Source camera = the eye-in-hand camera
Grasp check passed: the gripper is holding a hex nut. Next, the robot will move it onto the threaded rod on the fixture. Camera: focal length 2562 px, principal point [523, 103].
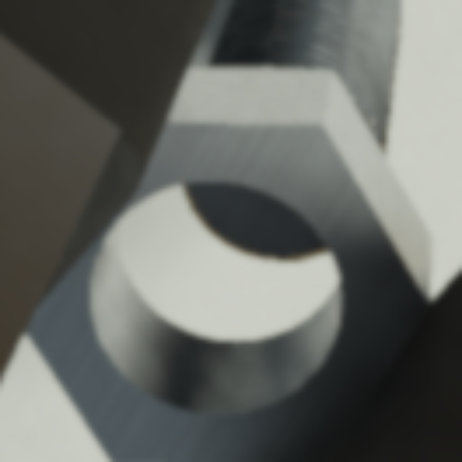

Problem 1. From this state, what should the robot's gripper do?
Shift the hex nut 1.3 mm to the right and 2.9 mm nearer to the camera. Then slide it straight on.
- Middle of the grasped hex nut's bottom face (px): [233, 232]
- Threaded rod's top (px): [280, 167]
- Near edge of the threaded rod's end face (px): [305, 72]
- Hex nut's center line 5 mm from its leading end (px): [223, 270]
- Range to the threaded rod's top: 12.1 cm
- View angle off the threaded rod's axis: 18°
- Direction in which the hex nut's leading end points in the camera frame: [-0.02, -0.30, 0.96]
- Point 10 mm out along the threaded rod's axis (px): [263, 238]
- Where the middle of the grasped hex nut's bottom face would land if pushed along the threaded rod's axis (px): [237, 217]
